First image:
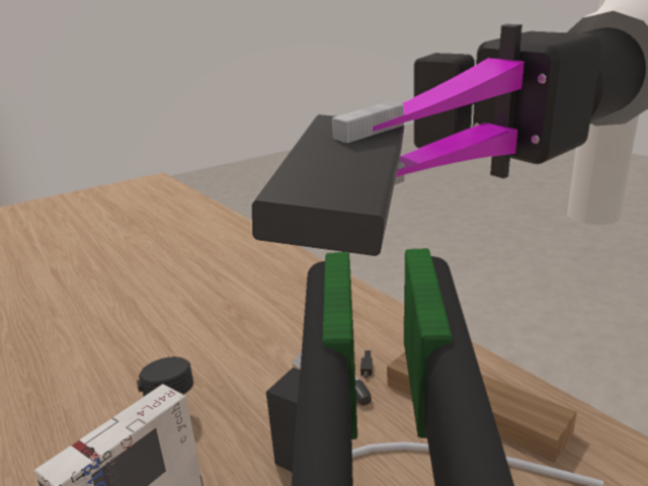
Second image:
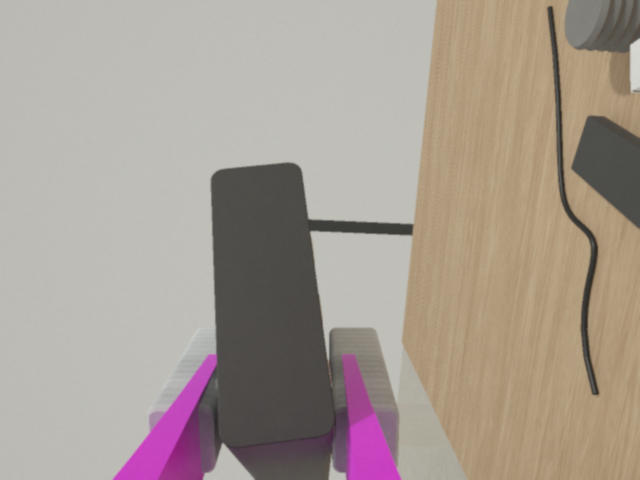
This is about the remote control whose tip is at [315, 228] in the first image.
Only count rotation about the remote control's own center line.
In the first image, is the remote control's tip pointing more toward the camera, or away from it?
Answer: Toward

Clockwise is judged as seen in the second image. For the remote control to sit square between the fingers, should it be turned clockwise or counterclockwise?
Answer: Clockwise

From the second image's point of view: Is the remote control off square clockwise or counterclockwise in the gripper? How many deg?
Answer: Counterclockwise, 7°
